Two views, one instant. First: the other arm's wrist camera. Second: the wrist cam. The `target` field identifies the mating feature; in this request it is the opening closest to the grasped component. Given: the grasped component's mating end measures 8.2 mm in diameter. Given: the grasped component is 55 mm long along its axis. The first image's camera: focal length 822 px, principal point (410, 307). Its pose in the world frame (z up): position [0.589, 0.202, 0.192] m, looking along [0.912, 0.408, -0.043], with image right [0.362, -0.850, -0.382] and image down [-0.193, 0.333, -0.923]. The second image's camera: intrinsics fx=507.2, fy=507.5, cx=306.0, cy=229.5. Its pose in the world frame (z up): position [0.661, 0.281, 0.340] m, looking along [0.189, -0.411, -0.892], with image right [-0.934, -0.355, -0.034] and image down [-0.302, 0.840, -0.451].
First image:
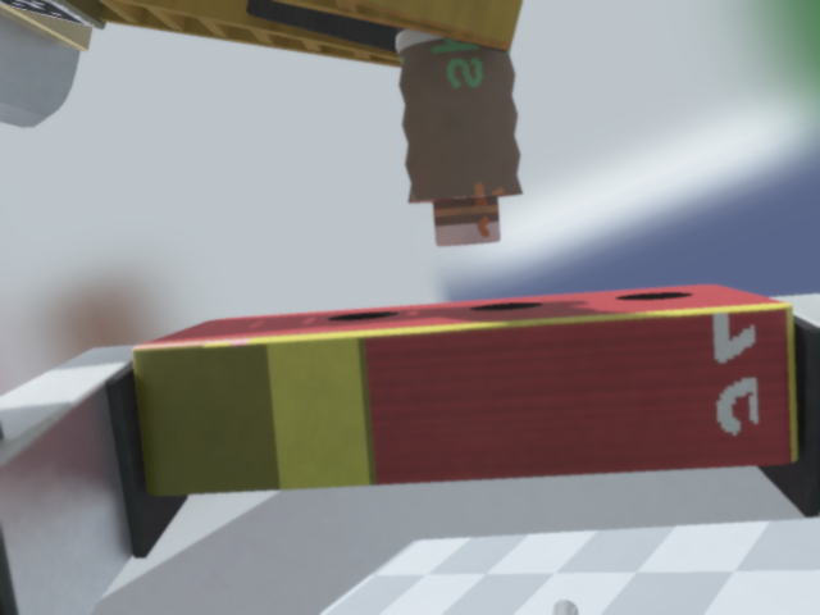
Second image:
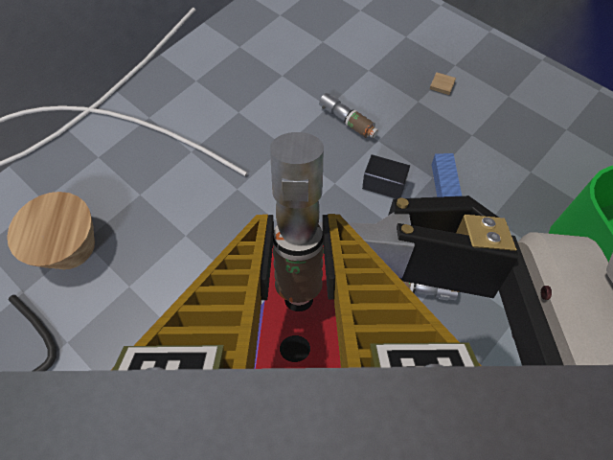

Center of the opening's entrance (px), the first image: (506, 306)
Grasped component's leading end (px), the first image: (468, 244)
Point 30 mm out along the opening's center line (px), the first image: (490, 62)
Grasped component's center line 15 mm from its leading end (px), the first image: (459, 122)
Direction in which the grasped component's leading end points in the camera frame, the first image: [0.08, 0.99, 0.09]
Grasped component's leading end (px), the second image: (298, 294)
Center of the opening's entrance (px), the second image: (298, 299)
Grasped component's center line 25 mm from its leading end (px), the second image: (298, 238)
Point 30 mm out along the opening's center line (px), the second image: (297, 235)
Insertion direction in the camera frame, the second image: [0.00, 0.71, 0.71]
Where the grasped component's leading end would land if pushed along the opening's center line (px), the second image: (299, 310)
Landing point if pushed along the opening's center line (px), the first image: (472, 308)
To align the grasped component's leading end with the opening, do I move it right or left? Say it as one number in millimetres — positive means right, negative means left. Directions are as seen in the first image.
4.2
